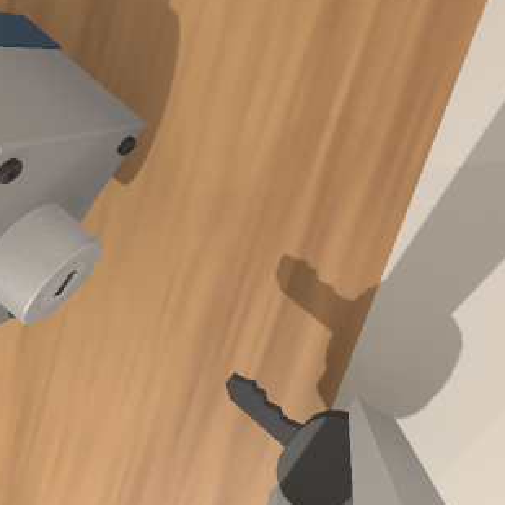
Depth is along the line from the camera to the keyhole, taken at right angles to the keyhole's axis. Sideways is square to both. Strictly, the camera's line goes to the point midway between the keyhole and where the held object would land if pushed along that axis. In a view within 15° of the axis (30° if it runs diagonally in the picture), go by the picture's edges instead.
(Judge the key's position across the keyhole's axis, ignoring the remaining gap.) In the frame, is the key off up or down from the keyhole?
up
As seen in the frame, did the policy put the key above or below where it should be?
Above
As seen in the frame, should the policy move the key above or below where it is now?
Below
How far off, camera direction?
5.9 mm too far from the camera.
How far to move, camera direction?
5.9 mm toward the camera.
